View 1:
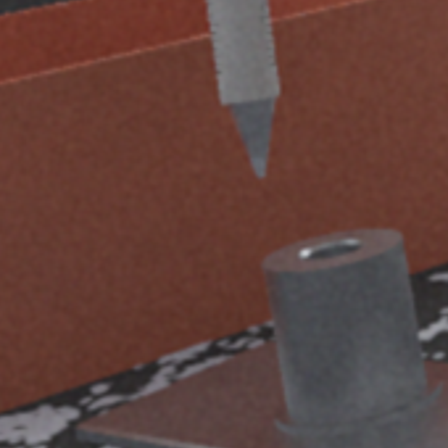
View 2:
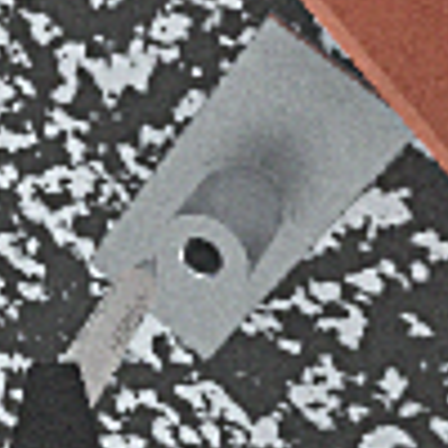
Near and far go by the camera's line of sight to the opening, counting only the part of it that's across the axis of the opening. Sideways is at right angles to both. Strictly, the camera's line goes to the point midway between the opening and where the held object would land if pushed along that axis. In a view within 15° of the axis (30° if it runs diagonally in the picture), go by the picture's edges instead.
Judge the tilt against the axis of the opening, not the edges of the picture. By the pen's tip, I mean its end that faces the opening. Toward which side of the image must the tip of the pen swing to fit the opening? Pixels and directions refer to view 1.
Right
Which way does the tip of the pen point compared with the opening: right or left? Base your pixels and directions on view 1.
Left
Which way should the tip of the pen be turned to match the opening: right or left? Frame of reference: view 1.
Right
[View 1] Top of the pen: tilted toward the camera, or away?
Away
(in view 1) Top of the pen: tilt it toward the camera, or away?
Toward
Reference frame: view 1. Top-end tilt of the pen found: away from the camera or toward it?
The top end is tilted 5° away from the camera.
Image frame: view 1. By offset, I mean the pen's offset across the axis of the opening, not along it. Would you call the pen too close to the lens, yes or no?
Yes
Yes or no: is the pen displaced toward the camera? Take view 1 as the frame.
Yes
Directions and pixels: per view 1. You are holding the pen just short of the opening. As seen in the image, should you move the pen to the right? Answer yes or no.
Yes
